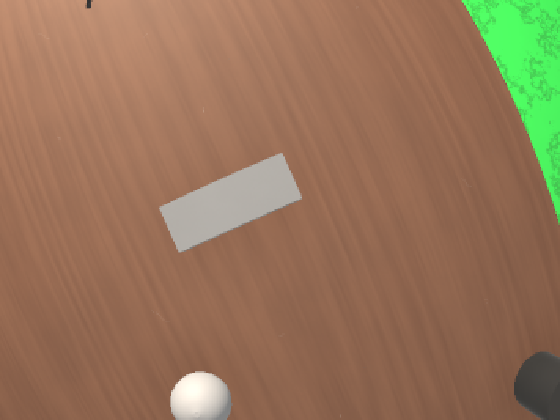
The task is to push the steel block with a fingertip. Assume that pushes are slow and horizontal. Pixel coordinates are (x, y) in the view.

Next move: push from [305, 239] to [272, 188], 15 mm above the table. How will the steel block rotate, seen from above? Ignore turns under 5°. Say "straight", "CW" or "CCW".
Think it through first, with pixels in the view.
In the view, it goes mostly up.
The center of mass is at [231, 203].
The push's line passes right of the center of mass.
Pushing up, right of the center of mass, turns it counterclockwise.
Answer: CCW
